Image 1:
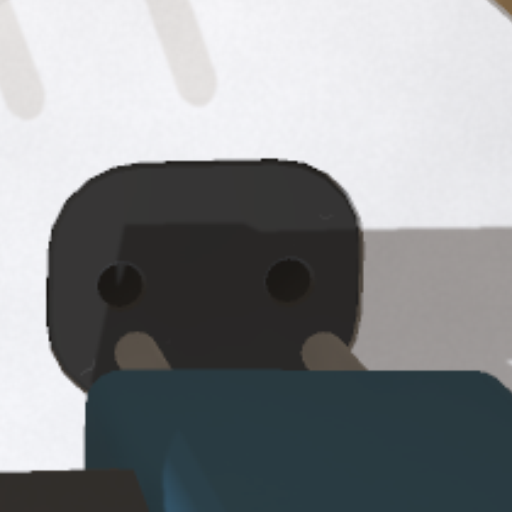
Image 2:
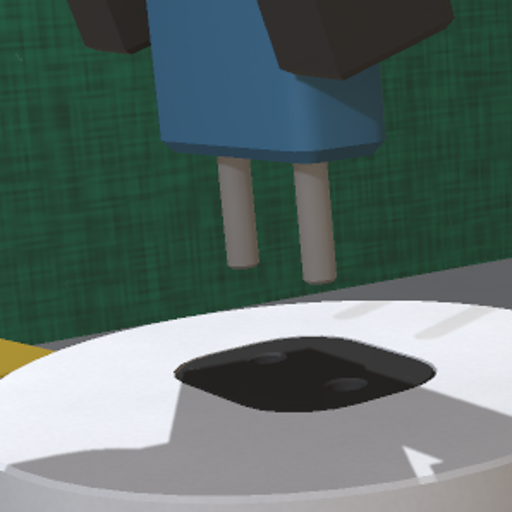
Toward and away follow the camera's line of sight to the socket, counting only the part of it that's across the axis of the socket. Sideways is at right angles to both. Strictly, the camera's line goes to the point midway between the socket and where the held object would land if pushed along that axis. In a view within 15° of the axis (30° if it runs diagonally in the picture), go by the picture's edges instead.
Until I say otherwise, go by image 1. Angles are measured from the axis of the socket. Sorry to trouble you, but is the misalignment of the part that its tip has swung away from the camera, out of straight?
Yes
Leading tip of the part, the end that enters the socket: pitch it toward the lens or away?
Toward the lens
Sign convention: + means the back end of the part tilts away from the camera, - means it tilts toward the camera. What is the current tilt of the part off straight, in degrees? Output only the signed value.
-1.5
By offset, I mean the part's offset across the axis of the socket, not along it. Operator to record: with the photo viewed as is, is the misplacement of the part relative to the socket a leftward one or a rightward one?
Leftward
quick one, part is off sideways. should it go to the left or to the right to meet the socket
to the right
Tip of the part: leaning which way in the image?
Right
